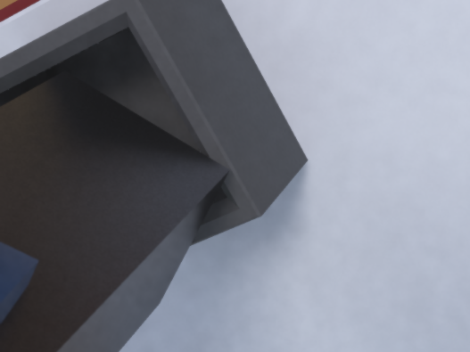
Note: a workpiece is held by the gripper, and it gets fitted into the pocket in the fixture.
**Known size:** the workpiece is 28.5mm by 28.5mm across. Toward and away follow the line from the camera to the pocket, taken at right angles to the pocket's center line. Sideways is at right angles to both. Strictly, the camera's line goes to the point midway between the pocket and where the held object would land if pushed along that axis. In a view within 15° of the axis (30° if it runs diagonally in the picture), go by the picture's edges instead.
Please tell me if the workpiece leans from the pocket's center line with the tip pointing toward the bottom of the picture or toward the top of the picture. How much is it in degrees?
Up, 0.9°
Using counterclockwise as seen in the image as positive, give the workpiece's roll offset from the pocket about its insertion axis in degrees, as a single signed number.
33.4
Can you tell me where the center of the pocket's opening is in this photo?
(98, 154)
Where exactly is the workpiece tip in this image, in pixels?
(115, 192)
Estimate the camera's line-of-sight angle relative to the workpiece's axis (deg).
34.7°
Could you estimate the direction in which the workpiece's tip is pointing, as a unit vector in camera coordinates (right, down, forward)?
[0.17, -0.44, 0.88]
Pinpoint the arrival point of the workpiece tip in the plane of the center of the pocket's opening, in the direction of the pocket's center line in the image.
(119, 189)
